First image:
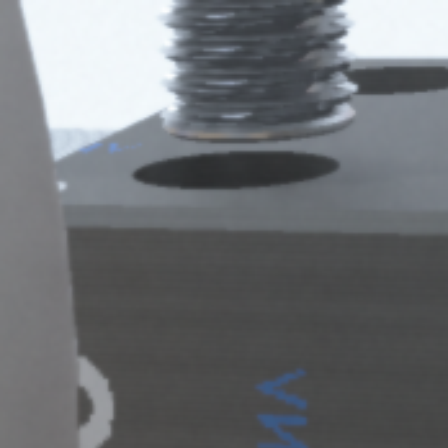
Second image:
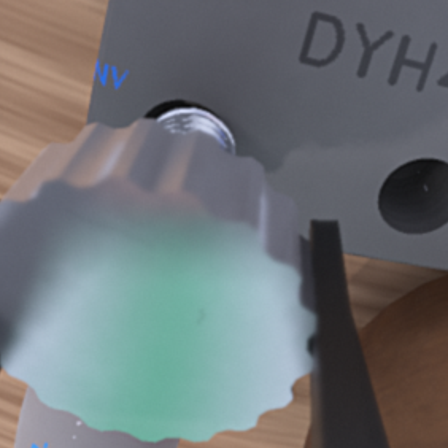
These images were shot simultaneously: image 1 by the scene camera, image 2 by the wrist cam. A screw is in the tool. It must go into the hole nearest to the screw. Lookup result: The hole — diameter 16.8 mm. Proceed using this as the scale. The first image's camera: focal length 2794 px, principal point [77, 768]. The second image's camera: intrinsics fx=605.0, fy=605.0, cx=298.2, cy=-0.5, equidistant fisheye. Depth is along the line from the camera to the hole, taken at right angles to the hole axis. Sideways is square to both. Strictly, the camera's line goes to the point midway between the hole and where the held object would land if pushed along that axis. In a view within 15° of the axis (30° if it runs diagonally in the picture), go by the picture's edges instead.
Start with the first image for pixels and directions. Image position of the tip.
[259, 127]
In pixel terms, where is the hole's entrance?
[235, 169]
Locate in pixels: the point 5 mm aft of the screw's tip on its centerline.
[257, 64]
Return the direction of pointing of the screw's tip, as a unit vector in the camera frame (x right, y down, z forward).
[0.06, 0.93, 0.37]
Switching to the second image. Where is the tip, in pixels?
[191, 148]
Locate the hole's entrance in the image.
[182, 143]
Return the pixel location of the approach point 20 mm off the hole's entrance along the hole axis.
[162, 198]
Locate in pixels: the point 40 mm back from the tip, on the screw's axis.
[144, 292]
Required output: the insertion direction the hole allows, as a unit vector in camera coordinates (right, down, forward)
[-0.03, -0.19, 0.98]
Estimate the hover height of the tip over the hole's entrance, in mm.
3 mm
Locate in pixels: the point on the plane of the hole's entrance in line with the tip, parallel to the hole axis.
[193, 140]
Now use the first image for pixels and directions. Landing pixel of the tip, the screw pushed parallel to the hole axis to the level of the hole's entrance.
[260, 167]
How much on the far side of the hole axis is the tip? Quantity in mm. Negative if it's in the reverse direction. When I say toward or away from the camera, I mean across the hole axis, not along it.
0
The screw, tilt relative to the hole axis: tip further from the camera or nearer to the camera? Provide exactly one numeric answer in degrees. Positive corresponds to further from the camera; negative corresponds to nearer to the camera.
0
